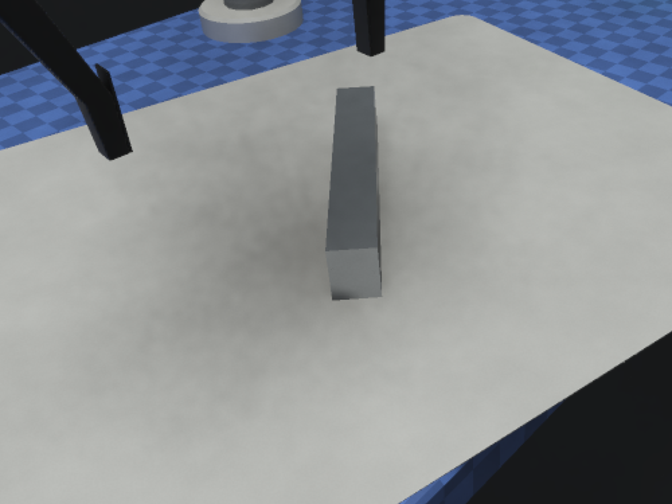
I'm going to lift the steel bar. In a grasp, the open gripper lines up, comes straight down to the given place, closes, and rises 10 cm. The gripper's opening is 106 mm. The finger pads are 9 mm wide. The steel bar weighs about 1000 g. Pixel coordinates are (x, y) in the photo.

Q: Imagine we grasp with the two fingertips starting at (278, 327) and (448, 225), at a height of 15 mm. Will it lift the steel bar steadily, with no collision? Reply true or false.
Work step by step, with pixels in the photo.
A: Way in: clear.
The fingers overlap it by 16 mm from their tips.
They meet a corner or a slope.
That's too steep for friction to hold.
Answer: false
